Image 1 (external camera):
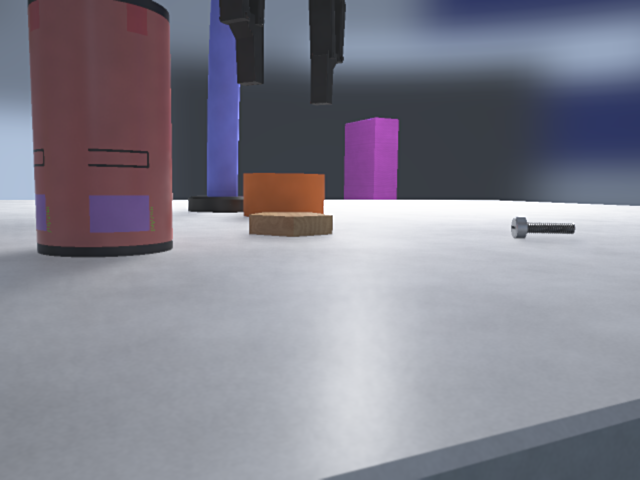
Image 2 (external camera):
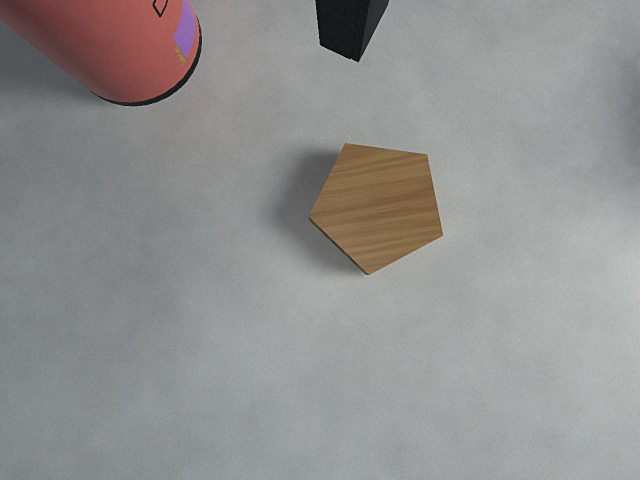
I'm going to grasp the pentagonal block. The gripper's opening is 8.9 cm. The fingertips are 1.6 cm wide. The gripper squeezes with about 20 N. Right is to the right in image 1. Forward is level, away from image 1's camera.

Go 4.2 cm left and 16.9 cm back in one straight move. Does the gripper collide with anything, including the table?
Yes.
